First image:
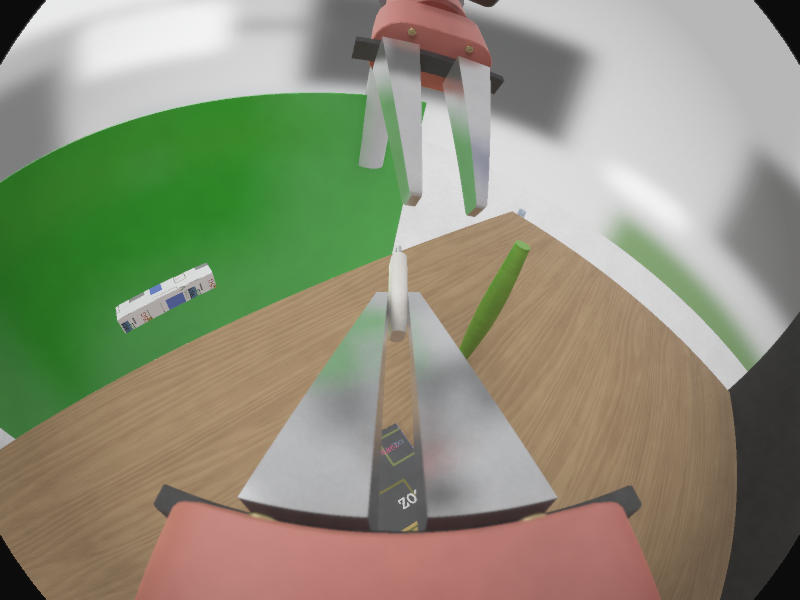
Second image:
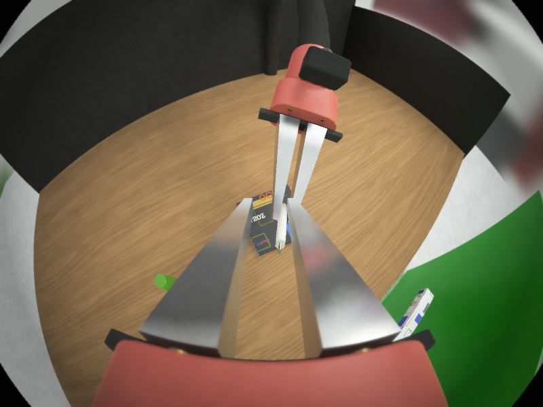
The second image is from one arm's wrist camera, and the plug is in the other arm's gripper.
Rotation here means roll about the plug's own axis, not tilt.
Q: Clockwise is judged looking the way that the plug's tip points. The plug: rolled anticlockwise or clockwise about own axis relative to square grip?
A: clockwise
